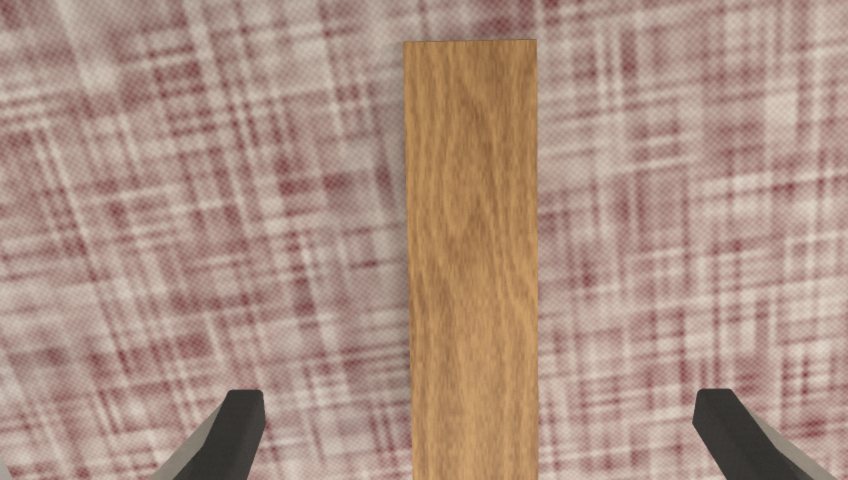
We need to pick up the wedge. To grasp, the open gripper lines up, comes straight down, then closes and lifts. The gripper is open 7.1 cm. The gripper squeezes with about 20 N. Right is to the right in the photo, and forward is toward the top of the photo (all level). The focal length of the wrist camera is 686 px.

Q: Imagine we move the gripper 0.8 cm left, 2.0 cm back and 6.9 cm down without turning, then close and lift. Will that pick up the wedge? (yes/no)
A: yes

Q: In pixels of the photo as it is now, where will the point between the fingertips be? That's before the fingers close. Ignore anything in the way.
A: (426, 322)

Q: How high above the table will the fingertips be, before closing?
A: 1.1 cm
